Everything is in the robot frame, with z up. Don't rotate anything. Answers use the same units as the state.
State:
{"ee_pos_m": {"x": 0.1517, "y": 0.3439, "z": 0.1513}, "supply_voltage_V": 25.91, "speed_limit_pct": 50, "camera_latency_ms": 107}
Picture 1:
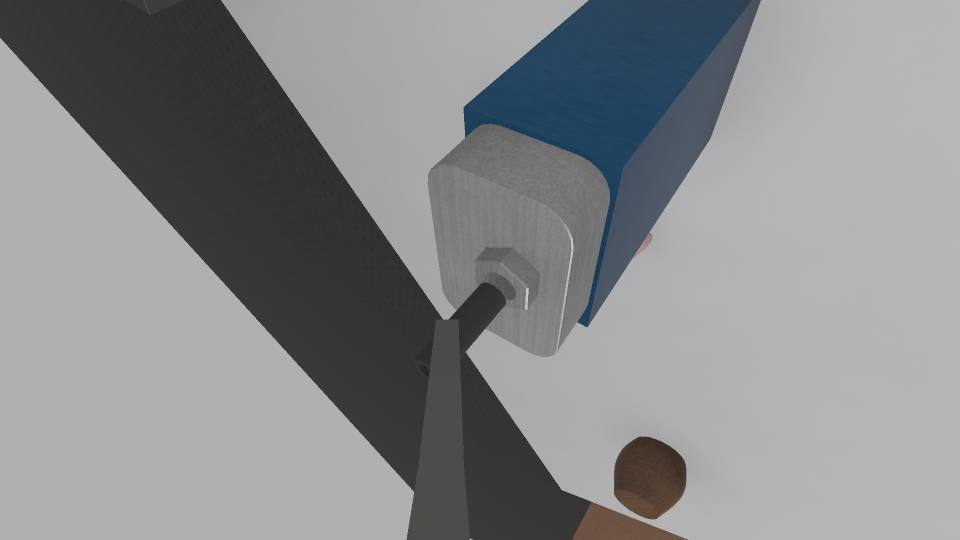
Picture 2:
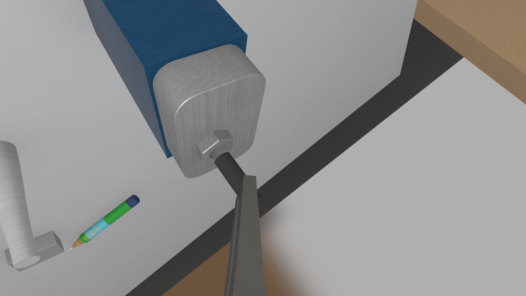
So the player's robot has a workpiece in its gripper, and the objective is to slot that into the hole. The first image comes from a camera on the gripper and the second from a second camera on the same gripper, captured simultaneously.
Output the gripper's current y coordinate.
0.3439
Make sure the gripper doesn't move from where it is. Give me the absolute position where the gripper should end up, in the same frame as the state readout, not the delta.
{"x": 0.1517, "y": 0.3439, "z": 0.1513}
